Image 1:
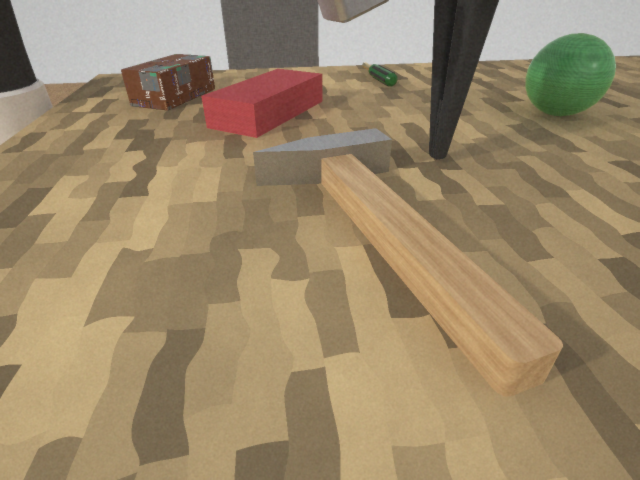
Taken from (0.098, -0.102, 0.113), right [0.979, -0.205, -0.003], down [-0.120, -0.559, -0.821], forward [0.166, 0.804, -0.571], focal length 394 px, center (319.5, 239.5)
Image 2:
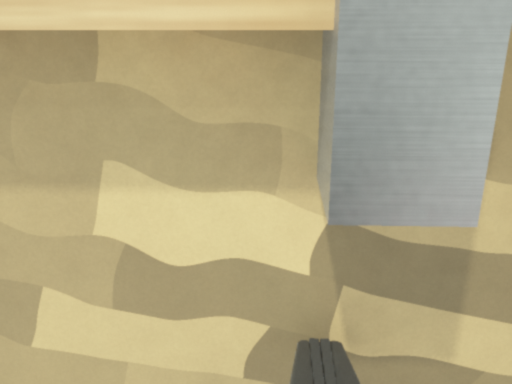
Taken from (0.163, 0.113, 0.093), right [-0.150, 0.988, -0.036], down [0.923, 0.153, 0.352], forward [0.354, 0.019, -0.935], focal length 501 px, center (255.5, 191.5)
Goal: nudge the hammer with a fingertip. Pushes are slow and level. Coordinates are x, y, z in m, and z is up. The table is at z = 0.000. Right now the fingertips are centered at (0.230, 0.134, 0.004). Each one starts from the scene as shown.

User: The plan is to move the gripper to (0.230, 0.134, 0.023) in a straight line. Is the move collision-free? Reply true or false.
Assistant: true

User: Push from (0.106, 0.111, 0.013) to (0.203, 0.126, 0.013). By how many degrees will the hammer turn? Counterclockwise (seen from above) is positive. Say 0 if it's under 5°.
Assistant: 28

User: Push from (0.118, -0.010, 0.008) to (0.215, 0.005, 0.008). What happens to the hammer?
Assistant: It slides, and turns counterclockwise by about 25° (seen from above).
